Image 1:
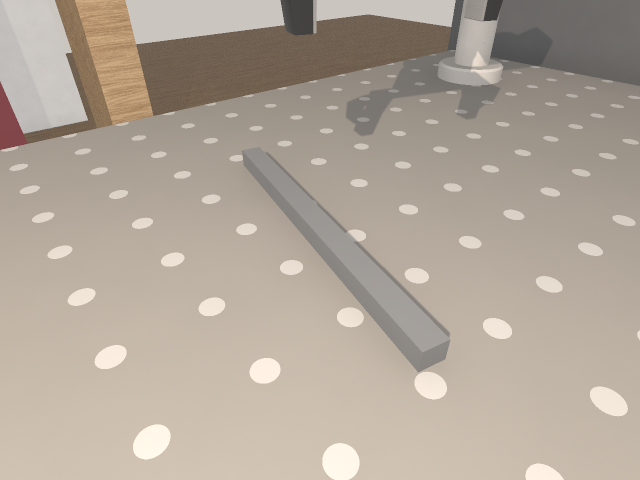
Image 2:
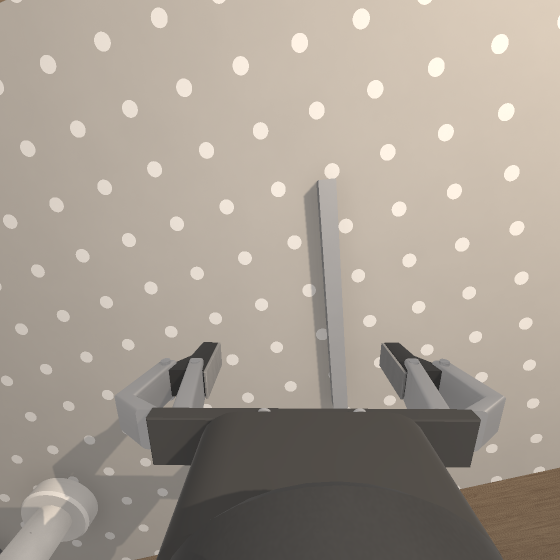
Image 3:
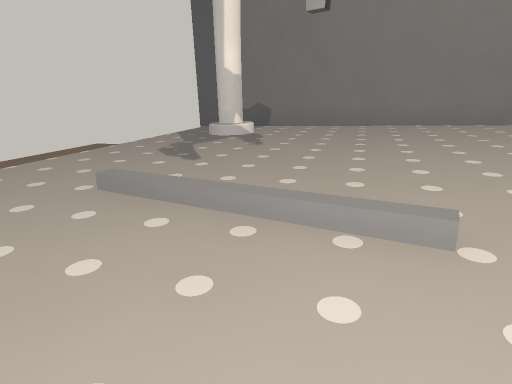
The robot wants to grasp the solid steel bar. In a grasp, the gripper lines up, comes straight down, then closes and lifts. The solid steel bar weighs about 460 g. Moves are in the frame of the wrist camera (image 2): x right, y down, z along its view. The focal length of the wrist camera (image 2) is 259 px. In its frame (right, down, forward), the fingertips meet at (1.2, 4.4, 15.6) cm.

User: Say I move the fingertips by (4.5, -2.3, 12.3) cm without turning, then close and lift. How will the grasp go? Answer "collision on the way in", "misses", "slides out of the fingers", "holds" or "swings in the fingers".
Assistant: holds

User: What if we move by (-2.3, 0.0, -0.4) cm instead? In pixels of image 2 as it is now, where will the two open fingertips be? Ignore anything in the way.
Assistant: (180, 355) and (342, 355)

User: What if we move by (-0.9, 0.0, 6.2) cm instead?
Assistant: (228, 333) and (341, 333)

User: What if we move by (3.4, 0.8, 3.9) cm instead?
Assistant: (278, 349) and (405, 349)

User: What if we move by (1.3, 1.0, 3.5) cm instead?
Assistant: (249, 354) and (379, 354)

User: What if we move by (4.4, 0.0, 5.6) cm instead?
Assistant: (291, 333) and (407, 334)

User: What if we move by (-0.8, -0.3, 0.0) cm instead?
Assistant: (208, 349) and (366, 349)

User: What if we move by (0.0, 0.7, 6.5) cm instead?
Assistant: (238, 340) and (350, 340)

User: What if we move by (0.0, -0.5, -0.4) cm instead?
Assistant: (220, 347) and (383, 348)
